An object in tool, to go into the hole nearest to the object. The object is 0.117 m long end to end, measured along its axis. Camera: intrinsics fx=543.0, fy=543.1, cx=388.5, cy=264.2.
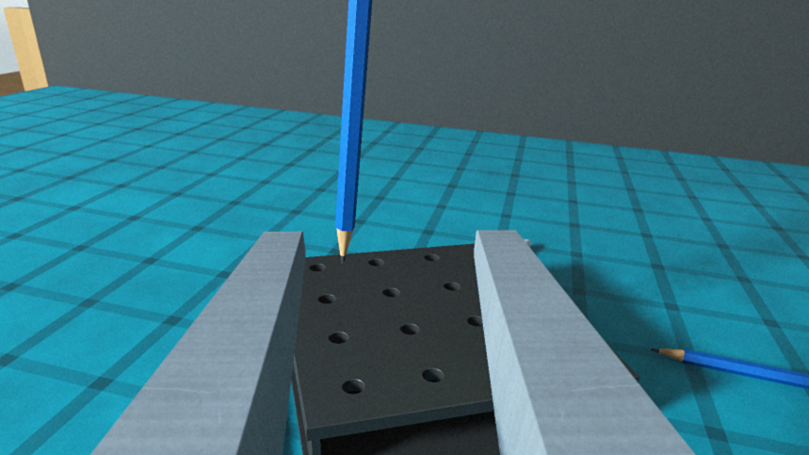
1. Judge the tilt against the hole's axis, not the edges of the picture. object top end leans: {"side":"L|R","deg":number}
{"side":"R","deg":3}

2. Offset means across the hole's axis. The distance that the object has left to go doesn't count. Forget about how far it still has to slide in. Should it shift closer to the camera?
No

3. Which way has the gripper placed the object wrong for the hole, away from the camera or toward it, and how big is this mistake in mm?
Toward the camera, 3.0 mm.

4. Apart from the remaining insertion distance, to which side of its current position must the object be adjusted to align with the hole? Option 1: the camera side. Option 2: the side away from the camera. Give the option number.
2

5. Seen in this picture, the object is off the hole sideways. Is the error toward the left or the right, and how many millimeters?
Toward the right, 1.7 mm
